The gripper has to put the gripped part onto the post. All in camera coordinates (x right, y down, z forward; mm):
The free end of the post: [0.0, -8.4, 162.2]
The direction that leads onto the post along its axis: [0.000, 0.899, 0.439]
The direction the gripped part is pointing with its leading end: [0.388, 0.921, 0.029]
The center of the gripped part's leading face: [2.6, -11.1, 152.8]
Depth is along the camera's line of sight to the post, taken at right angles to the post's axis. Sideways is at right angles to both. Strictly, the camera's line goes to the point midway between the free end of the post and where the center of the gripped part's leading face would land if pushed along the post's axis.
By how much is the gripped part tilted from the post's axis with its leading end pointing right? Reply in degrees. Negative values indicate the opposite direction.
23
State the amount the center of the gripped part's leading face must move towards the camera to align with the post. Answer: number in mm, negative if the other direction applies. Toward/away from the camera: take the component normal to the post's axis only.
-7
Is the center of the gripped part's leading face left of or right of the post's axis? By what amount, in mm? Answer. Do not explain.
3 mm right
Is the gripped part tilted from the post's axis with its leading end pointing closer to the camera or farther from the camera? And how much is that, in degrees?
24 degrees closer
